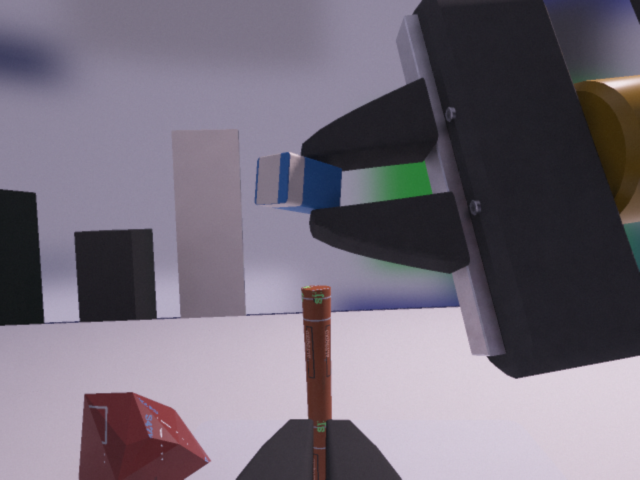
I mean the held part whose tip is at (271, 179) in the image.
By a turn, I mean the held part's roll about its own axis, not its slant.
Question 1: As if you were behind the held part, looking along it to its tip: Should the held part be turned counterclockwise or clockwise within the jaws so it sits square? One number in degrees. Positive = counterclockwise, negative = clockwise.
-17
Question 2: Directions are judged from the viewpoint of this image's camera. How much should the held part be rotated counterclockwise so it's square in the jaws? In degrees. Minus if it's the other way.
17
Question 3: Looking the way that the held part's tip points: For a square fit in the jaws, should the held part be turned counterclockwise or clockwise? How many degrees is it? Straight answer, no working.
17 degrees clockwise
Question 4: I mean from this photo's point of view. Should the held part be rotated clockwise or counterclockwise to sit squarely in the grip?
Counterclockwise
